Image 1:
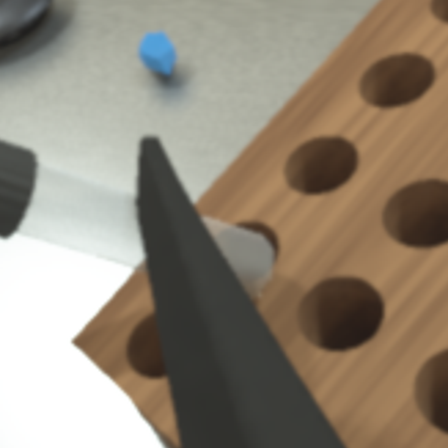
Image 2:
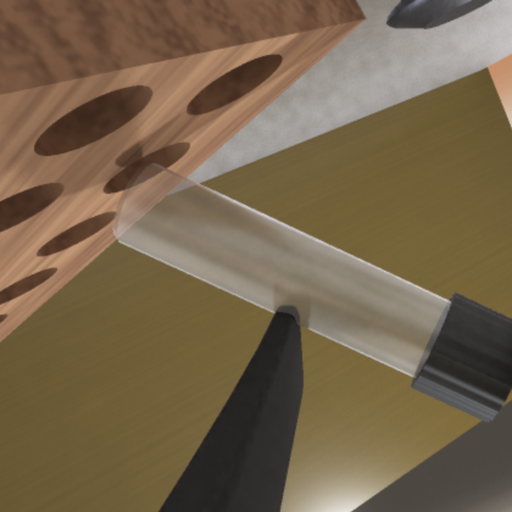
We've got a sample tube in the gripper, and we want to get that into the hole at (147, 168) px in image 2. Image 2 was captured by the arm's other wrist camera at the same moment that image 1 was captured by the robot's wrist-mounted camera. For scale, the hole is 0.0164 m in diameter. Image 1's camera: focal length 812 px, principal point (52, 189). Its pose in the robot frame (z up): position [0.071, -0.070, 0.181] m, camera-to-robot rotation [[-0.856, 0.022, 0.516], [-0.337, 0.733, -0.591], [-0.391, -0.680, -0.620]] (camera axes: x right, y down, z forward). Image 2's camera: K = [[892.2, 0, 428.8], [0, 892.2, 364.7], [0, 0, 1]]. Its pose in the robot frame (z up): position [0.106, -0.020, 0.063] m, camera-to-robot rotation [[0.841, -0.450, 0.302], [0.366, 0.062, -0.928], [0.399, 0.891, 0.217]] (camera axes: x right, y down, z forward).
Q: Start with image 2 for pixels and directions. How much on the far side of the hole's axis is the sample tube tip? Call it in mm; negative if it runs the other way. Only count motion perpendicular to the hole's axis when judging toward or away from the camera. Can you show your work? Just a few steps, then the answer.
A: Image 2: tip at (132, 200), hole at (147, 168)
Image 1: tip at (254, 269), hole at (242, 252)
Let g be the gap along the axis, d the offset away from image 2's camera, and s the offset to the right in image 2
s ≈ -4.8 mm
In image 2 it looks 3.2 mm out along the axis: 0.98 g + 0.21 d = 3.2
In image 1 it looks -4.2 mm out along the axis: 0.62 g + 0.68 d + 0.38 s = -4.2
Solving: g = 5.0 mm, d = -8.0 mm
So: -8.0
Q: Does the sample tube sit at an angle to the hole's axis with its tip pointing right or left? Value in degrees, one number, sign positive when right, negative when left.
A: -33
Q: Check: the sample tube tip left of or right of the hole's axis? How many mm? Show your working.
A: Tip at (132, 200), hole at (147, 168)
Gap along the axis ≈ 5.0 mm
Pushed straight in, it lands at (115, 172)
Its miss has a component of 29.8 px left
Scale that way ≈ 6.25 px/mm
Offset = 29.8 / 6.25 = 4.8 mm
So: Left, 4.8 mm
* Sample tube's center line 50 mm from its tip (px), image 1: (31, 199)
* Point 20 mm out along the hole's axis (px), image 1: (207, 199)
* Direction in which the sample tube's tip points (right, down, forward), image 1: [0.90, 0.29, 0.33]
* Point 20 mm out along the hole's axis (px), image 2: (211, 271)
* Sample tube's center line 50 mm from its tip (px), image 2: (418, 333)
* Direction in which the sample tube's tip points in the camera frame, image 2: [-0.91, -0.42, -0.08]
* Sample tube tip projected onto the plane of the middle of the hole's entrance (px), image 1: (262, 281)
